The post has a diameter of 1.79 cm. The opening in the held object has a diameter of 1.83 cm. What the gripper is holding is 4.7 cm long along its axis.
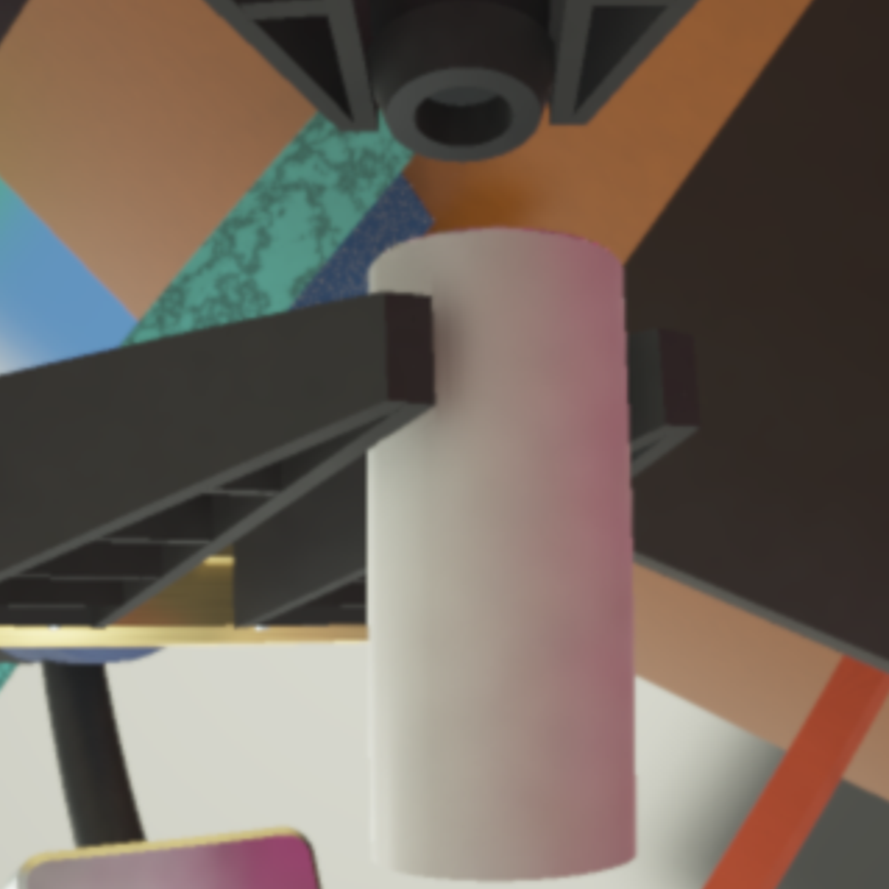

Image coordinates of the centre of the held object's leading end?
(495, 270)

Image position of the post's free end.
(463, 117)

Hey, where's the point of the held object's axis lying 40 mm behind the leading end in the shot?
(502, 770)

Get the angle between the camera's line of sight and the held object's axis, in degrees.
71.6°

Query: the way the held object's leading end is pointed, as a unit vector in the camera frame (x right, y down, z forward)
[-0.01, -0.99, 0.14]

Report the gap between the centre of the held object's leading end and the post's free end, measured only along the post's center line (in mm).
17 mm

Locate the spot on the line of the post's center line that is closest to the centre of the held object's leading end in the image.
(469, 278)

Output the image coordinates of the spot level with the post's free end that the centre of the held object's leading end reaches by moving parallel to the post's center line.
(488, 108)

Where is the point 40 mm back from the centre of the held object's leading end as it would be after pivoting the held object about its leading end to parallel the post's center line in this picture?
(517, 770)

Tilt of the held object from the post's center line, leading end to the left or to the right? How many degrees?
Right, 1.4°

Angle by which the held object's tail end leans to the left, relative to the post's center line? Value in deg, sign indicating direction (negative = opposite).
1.4

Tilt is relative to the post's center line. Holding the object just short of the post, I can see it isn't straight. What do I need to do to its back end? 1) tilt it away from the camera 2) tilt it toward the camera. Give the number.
2

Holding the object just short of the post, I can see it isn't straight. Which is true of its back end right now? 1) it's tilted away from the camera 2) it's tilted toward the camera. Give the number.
1

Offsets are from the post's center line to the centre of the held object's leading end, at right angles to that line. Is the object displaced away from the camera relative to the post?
No

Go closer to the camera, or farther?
Farther.
